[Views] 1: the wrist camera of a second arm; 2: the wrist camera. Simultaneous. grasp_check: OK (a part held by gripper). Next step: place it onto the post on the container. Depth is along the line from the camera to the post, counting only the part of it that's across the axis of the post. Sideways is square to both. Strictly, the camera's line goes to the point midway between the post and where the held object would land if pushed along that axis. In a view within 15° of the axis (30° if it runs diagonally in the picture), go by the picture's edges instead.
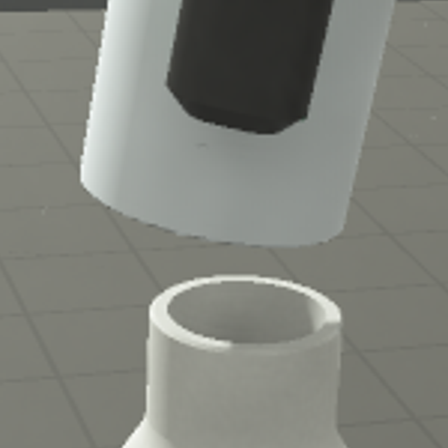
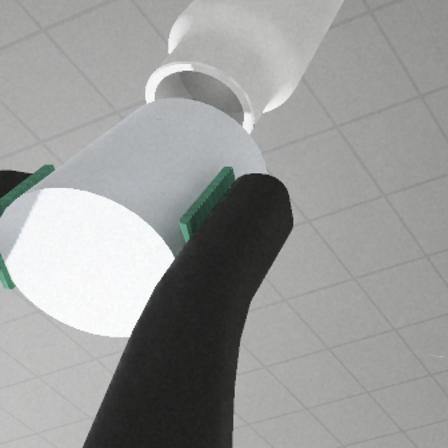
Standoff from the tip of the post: 10.7 mm
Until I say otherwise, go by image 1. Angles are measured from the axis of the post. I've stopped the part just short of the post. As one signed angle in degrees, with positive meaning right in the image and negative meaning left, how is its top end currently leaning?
8°
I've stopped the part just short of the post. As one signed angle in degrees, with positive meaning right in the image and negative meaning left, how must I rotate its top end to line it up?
-8°
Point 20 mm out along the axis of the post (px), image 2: (144, 184)
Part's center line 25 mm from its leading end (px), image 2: (96, 260)
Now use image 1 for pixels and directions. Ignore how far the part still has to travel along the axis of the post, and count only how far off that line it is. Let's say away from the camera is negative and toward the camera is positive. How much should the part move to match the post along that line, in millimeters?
-2.3 mm
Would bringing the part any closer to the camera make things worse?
Yes
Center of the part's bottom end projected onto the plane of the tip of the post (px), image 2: (220, 125)
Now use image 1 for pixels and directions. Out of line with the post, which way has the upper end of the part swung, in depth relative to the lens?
Away from the lens
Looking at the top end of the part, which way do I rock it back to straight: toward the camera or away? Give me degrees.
Toward the camera, 3°
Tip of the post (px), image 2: (199, 108)
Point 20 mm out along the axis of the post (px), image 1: (260, 85)
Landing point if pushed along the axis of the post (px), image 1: (206, 319)
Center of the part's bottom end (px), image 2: (195, 164)
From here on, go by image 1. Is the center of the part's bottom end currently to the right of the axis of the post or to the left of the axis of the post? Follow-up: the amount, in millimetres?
Left, 3.5 mm
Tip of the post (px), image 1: (246, 311)
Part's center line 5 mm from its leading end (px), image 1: (223, 142)
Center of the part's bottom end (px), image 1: (211, 200)
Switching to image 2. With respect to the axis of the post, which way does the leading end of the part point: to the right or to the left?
Right
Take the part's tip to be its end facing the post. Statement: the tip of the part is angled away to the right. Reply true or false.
true
